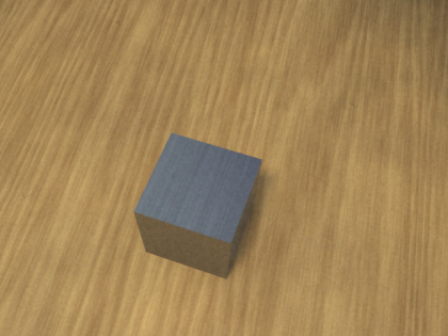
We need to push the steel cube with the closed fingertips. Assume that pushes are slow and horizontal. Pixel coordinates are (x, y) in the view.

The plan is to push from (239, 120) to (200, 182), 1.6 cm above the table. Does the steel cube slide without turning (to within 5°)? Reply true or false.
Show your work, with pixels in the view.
In the view, it goes mostly down.
The center of mass is at (200, 208).
The push's line passes left of the center of mass.
Pushing down, left of the center of mass, turns it counterclockwise.
Answer: false
